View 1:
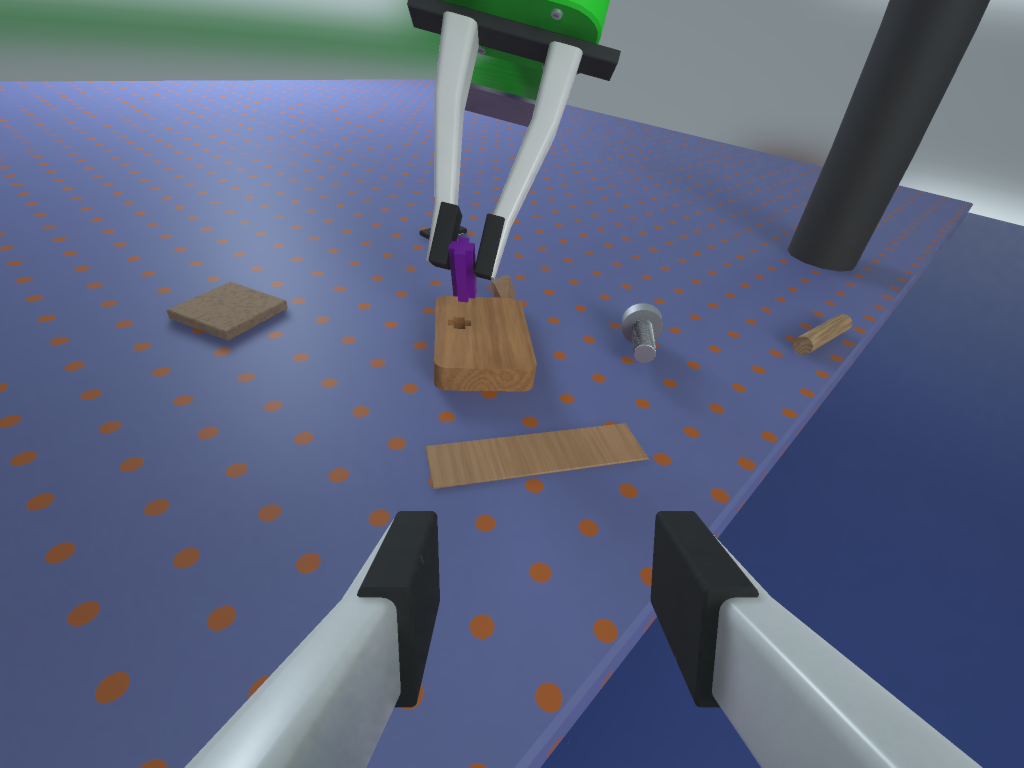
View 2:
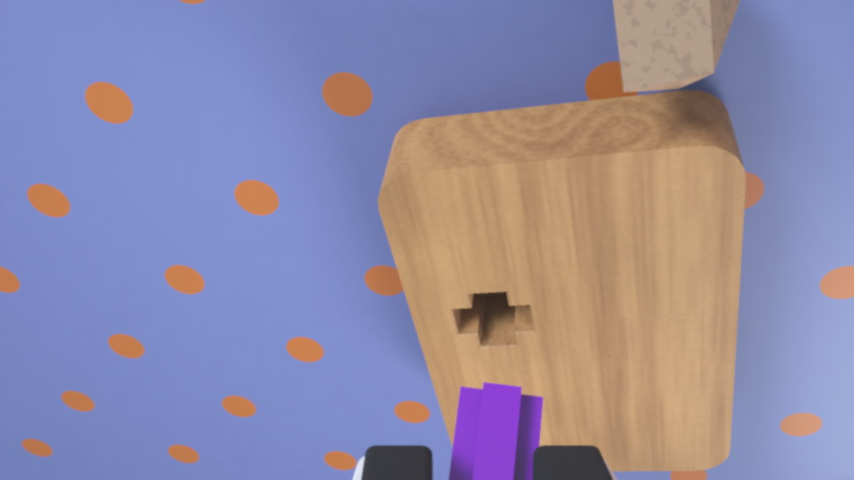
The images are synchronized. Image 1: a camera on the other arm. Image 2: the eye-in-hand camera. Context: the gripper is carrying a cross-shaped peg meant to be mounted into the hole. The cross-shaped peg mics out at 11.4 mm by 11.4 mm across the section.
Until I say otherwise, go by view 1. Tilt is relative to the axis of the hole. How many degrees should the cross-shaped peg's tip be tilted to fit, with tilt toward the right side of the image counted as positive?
-5°
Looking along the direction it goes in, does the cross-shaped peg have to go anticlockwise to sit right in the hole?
Yes
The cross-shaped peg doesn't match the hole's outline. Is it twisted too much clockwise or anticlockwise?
clockwise
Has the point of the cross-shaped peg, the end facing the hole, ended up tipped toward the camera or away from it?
Away from it
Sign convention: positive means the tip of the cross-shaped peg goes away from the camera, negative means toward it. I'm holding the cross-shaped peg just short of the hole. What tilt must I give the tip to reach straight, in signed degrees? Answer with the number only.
-20
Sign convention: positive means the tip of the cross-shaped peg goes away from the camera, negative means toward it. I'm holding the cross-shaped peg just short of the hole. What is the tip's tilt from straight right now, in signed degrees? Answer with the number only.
20
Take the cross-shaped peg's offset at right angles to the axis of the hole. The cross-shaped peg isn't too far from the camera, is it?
Yes, it is.
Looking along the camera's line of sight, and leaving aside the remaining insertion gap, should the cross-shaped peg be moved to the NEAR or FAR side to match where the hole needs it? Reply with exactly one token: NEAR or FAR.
NEAR
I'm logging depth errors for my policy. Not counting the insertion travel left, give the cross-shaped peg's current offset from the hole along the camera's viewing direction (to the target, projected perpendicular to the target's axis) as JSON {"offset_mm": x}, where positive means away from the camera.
{"offset_mm": 2}
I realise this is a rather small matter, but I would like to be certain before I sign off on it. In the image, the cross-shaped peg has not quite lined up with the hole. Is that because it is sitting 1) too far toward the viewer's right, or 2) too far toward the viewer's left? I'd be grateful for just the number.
1
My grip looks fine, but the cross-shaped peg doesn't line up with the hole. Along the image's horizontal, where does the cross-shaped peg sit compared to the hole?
To the right of it.
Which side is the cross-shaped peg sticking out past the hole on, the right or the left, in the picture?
right
